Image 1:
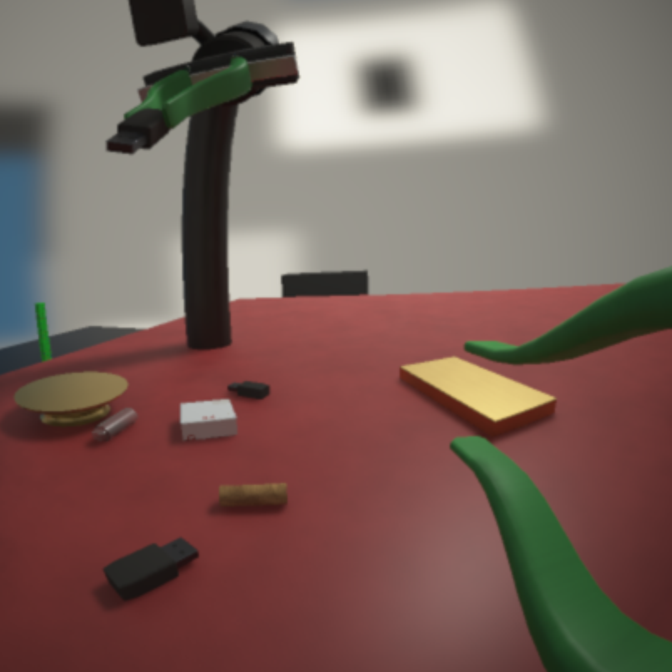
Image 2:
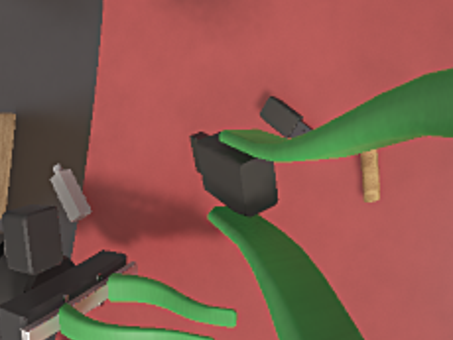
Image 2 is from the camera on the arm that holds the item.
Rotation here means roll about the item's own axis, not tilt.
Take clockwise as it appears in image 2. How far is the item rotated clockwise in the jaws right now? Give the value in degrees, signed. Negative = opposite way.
-19
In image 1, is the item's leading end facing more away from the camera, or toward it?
Toward
